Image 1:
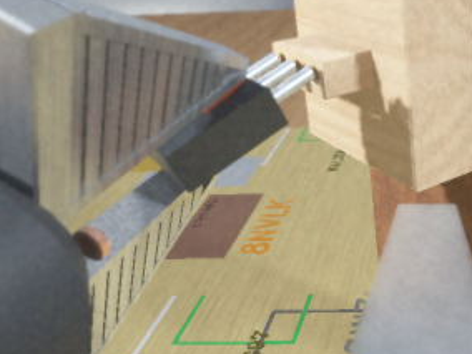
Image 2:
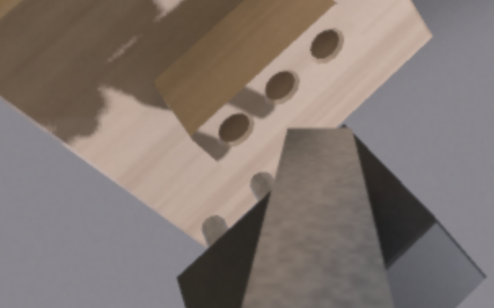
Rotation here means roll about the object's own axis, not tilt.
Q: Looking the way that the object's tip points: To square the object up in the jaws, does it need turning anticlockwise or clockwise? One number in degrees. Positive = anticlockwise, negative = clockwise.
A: -29
